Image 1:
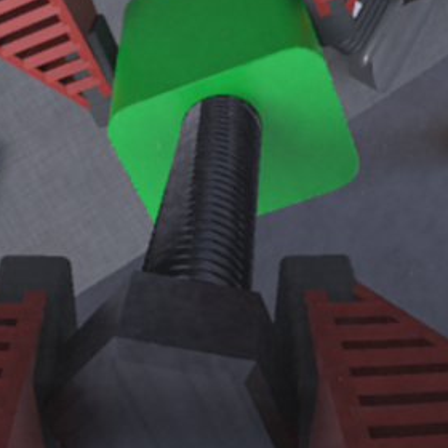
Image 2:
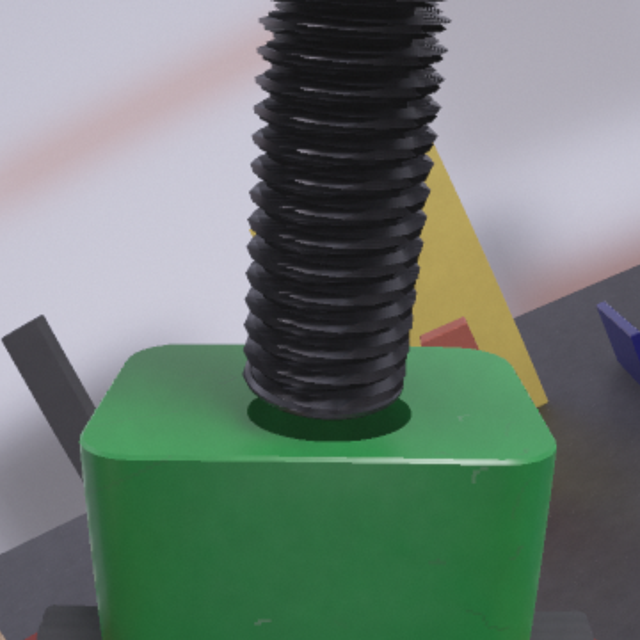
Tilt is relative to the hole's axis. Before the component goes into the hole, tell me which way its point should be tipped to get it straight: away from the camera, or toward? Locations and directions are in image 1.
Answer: Toward

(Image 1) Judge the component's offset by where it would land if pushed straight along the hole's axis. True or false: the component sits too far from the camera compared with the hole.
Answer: False

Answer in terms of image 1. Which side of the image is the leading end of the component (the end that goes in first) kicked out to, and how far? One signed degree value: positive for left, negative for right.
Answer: -6°

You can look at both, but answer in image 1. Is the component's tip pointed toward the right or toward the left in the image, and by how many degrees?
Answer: Toward the right, 6°

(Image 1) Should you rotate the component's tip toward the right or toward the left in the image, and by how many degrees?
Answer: Toward the left, 6°
